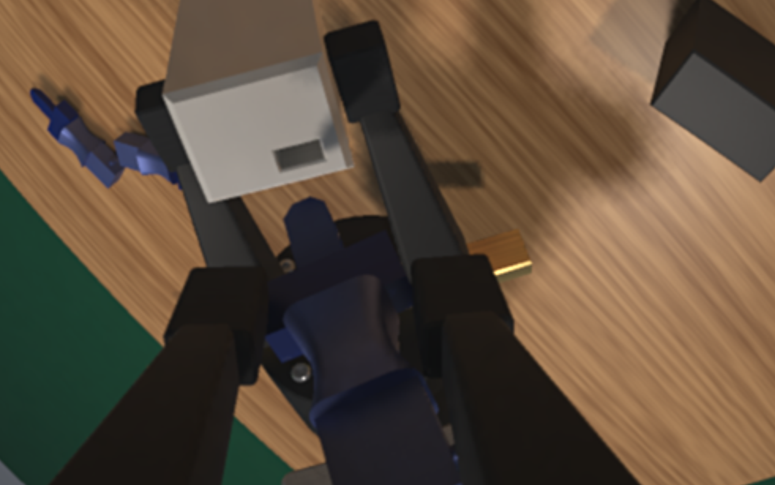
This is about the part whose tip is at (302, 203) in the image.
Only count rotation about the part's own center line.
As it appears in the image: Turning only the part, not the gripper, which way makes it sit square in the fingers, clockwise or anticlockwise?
clockwise
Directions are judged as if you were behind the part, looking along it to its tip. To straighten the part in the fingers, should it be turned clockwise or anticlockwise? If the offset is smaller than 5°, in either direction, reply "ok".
clockwise
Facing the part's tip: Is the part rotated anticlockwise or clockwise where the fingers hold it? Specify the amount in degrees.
clockwise, 17°
